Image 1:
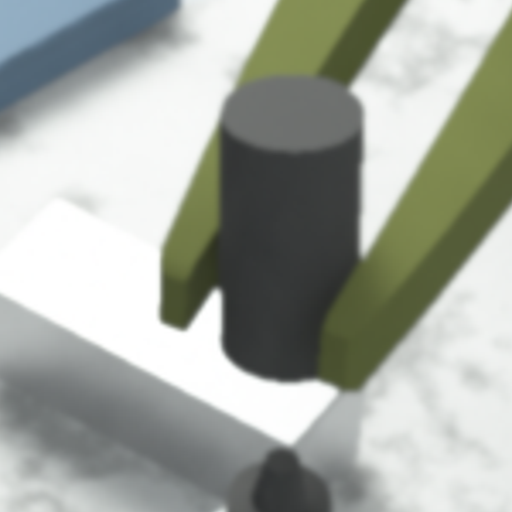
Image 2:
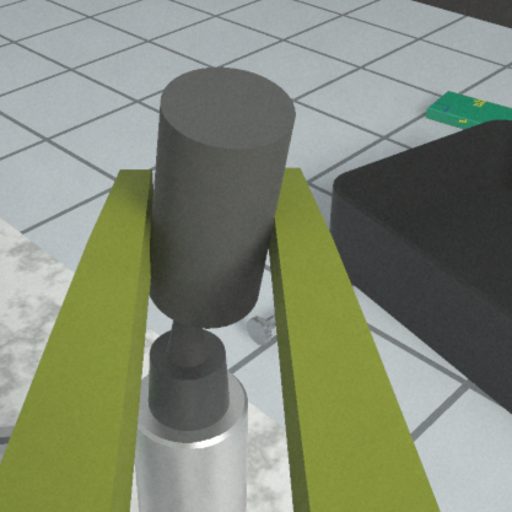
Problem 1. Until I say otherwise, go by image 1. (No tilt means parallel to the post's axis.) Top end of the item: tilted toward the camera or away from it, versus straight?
Away
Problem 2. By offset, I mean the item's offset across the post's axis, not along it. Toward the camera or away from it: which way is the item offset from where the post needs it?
Away
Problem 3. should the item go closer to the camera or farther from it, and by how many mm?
closer to the camera, 7 mm
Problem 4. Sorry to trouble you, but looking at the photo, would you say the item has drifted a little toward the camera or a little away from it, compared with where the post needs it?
away
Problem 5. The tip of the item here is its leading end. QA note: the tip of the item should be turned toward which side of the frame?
Left
